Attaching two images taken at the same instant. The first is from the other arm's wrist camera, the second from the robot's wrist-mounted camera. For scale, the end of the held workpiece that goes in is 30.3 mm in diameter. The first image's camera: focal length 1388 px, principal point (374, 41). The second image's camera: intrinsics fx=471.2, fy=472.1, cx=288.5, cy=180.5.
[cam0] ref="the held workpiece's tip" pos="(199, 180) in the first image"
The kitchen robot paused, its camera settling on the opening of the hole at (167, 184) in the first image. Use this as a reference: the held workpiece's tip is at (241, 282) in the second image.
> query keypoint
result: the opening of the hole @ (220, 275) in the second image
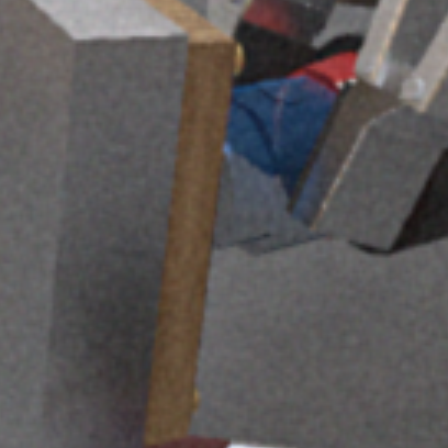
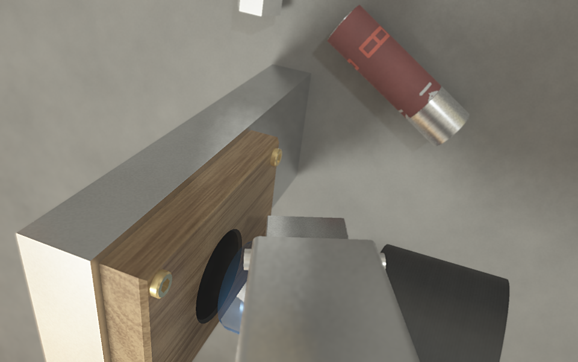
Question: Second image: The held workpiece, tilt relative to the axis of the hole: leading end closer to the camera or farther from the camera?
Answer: Farther

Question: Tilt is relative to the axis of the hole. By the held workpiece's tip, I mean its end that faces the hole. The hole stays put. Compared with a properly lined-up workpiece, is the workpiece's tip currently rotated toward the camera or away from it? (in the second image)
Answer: The tip is rotated 6.1° away from the camera.

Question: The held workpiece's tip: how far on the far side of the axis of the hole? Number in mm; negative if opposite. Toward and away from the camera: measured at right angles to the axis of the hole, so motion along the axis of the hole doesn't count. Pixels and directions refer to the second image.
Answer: 0

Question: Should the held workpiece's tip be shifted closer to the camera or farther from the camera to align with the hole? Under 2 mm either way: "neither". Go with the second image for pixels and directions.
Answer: neither

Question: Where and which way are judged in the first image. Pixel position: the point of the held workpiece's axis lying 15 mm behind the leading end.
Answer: (259, 167)

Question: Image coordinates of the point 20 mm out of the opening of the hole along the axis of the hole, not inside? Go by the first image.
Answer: (251, 175)

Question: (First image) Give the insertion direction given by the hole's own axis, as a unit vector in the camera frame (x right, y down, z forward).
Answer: [-0.84, 0.04, -0.55]

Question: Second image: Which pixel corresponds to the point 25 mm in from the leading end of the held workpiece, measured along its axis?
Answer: (311, 308)

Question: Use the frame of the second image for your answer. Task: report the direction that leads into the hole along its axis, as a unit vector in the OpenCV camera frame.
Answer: [-0.93, -0.27, 0.25]

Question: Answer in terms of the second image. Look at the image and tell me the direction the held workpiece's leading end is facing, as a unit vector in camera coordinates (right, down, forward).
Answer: [-0.91, -0.24, 0.35]

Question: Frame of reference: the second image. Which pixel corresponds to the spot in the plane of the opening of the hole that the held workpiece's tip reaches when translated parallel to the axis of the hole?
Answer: (220, 275)

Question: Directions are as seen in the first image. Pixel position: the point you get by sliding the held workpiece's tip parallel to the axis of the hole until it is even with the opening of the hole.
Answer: (167, 184)

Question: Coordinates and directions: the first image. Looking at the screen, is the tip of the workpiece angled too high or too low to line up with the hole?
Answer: Too low
